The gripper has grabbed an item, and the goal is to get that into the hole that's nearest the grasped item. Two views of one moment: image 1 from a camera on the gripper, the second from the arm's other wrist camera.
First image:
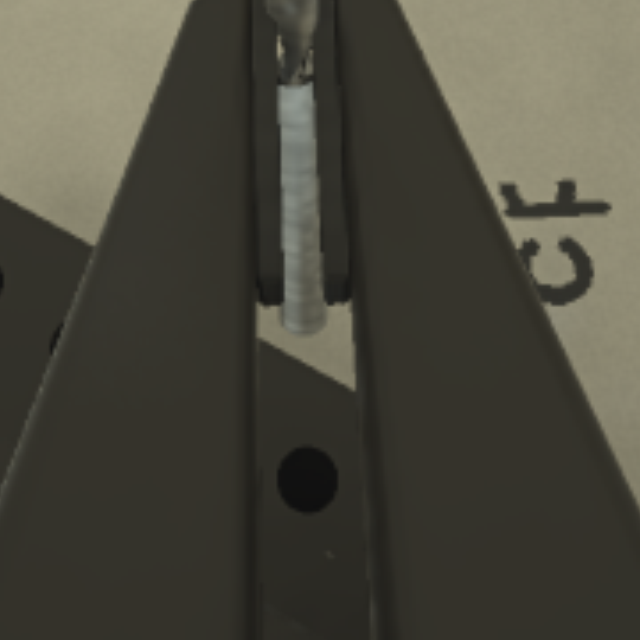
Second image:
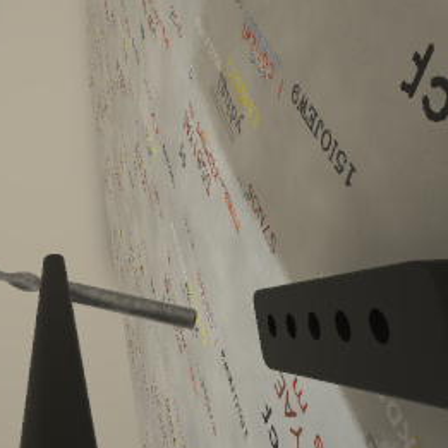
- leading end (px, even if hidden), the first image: [304, 319]
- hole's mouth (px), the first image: [307, 479]
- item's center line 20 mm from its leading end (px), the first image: [296, 134]
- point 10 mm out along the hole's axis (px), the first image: [305, 437]
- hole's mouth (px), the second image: [342, 325]
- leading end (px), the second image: [195, 320]
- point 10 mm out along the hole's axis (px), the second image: [290, 328]
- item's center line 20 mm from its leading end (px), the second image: [98, 297]
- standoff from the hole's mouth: 28.1 mm
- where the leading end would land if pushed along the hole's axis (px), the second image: [337, 313]
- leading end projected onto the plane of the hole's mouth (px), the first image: [309, 450]

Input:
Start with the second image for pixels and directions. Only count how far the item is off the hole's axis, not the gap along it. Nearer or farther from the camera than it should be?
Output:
farther

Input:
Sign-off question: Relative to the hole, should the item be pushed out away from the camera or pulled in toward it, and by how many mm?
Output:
In toward the camera, 1.1 mm

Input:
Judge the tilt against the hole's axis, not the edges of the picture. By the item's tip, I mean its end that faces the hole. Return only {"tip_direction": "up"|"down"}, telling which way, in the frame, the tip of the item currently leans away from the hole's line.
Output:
{"tip_direction": "down"}

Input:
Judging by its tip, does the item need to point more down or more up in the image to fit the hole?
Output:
up

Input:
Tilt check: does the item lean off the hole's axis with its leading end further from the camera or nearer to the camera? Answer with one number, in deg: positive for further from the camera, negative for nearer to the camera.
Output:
-9.0

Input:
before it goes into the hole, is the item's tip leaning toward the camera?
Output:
yes

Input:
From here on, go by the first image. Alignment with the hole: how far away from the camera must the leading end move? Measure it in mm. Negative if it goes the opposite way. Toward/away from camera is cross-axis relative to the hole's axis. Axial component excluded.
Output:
-2.6

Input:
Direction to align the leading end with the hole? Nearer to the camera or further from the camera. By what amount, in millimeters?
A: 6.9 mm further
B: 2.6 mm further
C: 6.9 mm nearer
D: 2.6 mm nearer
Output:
D
